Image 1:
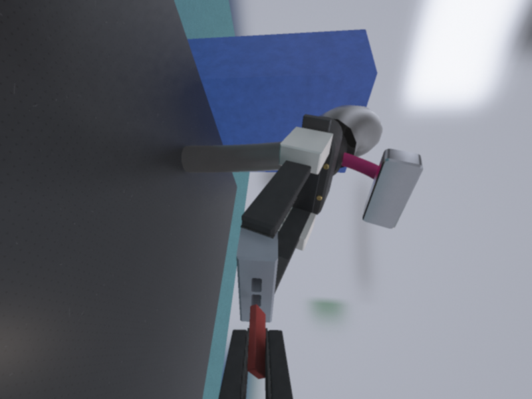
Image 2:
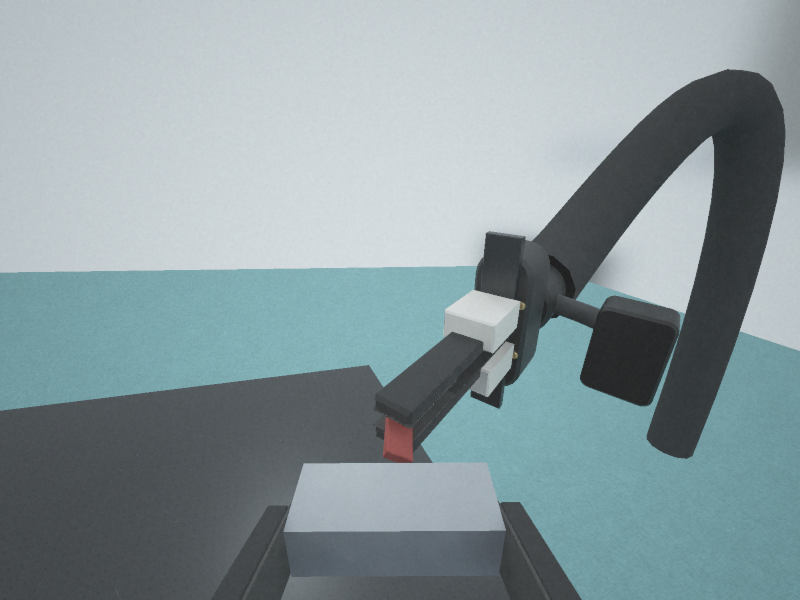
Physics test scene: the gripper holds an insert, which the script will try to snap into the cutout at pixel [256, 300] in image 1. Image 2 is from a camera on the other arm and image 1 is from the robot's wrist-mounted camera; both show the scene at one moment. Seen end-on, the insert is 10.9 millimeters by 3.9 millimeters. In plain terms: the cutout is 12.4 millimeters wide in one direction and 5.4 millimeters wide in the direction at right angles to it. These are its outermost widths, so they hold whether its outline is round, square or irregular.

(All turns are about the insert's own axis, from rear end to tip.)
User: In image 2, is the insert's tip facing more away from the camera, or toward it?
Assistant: Toward

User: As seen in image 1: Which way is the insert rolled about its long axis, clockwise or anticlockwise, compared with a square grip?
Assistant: Anticlockwise

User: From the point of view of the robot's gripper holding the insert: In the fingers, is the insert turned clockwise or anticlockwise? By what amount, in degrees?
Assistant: Anticlockwise, 27°
